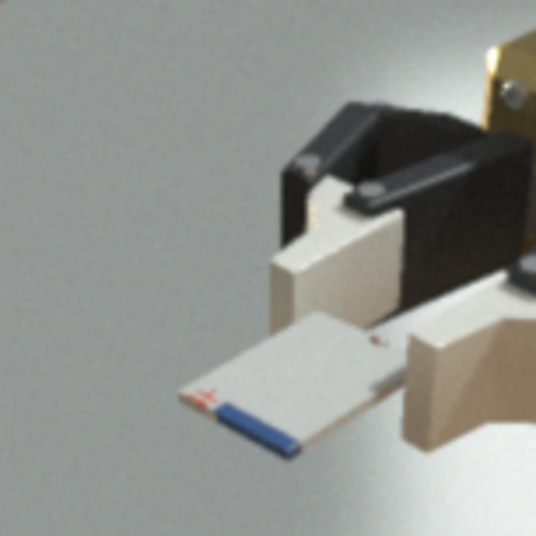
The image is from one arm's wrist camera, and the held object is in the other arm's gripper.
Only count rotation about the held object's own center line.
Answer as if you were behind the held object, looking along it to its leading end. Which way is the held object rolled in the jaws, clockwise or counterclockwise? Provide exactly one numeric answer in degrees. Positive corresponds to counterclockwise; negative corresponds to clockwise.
-5
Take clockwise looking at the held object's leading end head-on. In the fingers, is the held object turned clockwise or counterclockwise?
Counterclockwise
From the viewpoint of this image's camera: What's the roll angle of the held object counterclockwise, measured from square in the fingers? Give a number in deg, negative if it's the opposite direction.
5
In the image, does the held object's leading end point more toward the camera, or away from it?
Toward
